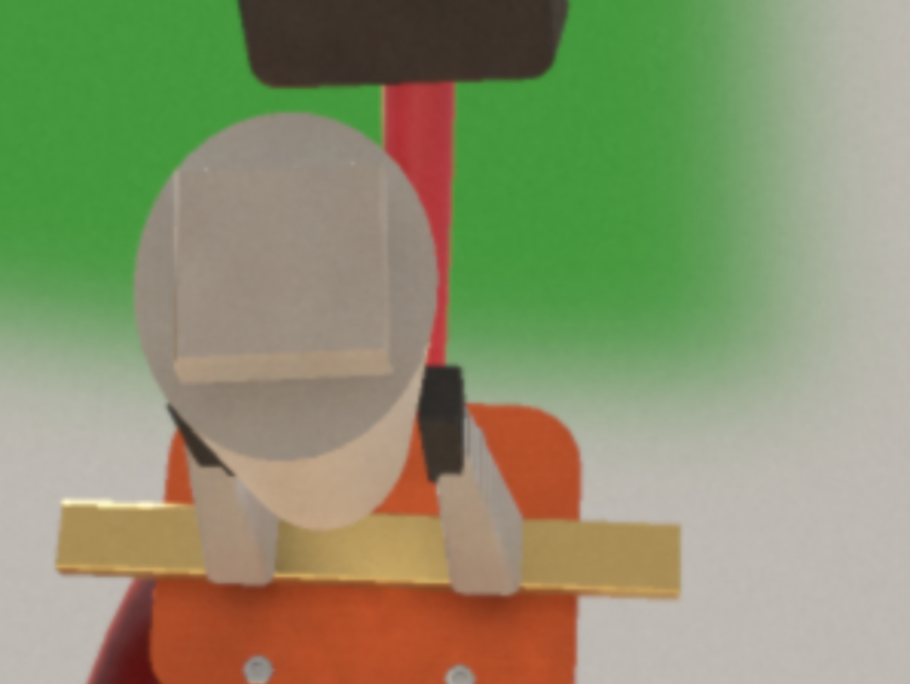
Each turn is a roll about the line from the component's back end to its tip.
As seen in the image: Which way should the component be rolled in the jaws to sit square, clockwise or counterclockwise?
clockwise
